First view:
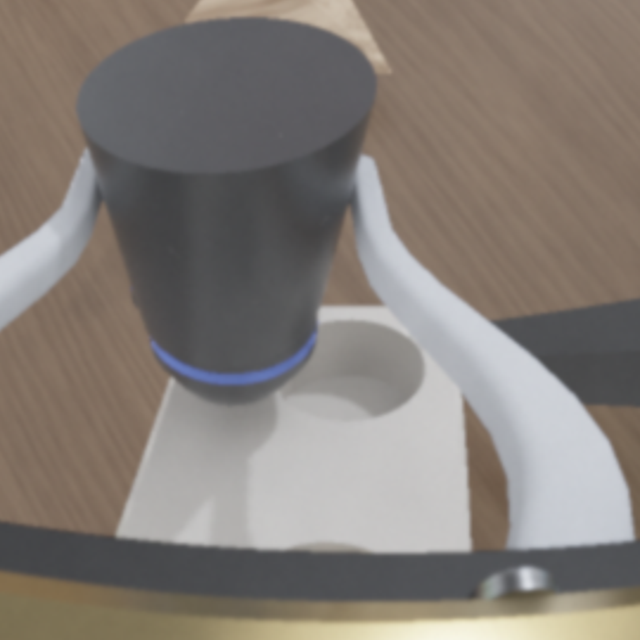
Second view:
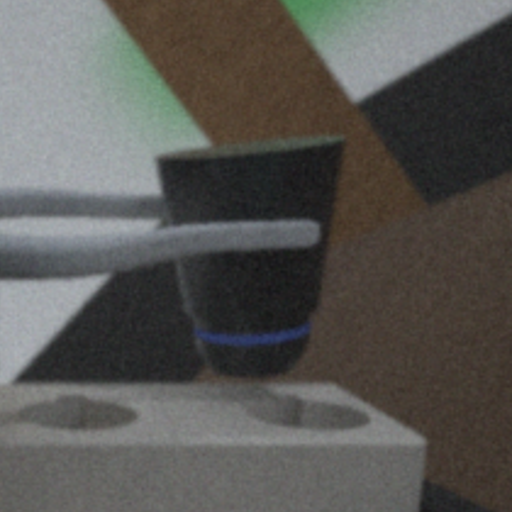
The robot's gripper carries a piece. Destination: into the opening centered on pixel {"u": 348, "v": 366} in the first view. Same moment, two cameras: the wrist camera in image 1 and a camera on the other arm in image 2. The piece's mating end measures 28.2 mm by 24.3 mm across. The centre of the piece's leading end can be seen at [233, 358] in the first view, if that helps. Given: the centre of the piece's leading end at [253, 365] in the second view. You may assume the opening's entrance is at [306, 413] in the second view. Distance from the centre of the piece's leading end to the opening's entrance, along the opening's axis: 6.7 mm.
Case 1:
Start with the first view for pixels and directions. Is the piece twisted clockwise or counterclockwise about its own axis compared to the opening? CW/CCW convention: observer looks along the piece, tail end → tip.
clockwise
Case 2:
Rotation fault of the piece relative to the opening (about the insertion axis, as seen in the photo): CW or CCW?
CW
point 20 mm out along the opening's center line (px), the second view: [314, 316]
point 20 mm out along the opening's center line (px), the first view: [349, 262]
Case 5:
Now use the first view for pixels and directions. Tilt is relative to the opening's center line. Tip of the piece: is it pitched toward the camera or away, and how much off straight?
Away, 7.3°
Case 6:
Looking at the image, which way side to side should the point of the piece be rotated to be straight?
Right
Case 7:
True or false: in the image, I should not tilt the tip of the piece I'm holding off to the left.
True
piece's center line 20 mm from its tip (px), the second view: [250, 276]
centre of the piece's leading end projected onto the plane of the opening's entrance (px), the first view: [236, 390]
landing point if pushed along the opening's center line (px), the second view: [251, 394]
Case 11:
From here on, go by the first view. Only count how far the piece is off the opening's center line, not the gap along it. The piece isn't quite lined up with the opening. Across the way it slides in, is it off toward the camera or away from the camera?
toward
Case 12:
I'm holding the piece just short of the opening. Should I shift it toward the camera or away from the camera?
I should shift it away from the camera.
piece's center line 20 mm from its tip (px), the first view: [232, 258]
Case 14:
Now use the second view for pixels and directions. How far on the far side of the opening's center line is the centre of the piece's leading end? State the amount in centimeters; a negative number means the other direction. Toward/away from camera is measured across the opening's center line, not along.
1.4
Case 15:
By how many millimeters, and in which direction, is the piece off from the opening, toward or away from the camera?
14 mm away from the camera
